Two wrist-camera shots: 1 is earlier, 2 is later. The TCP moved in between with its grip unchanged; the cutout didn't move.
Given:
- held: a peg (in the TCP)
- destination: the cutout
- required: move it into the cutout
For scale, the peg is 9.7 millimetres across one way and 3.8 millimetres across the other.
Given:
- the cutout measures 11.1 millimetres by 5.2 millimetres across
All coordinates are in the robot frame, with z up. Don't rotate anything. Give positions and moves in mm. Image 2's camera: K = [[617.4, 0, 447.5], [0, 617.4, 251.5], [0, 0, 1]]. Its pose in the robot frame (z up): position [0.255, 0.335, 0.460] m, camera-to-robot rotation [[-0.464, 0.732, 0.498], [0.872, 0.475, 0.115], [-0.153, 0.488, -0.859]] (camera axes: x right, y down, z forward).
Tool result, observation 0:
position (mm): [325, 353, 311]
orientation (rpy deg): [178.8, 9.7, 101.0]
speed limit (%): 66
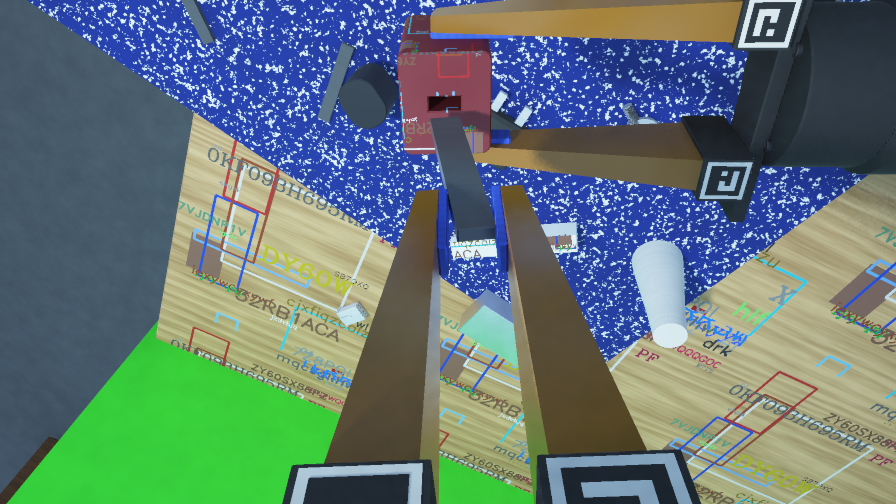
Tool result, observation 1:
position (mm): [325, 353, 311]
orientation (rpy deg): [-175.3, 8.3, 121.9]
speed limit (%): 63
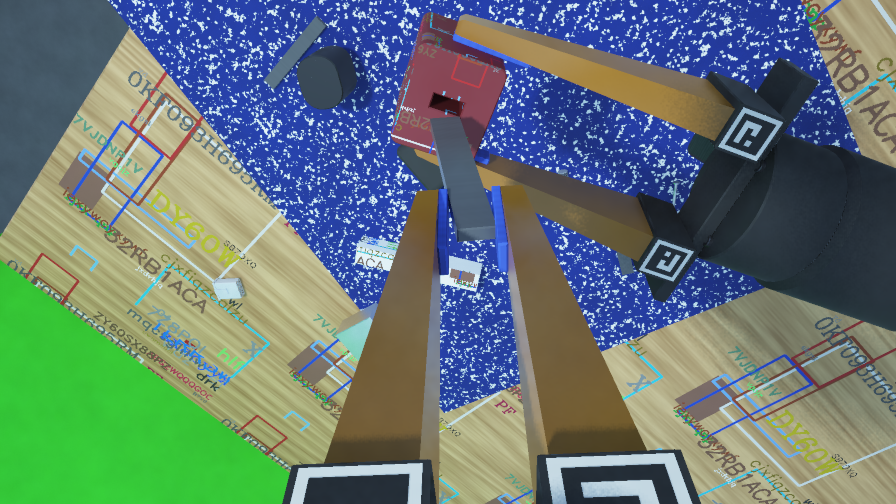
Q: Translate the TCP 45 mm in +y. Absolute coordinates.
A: [325, 398, 311]

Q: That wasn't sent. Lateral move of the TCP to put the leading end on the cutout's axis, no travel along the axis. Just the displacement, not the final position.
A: [-2, 0, 0]

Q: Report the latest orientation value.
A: [-175.3, 8.3, 121.9]
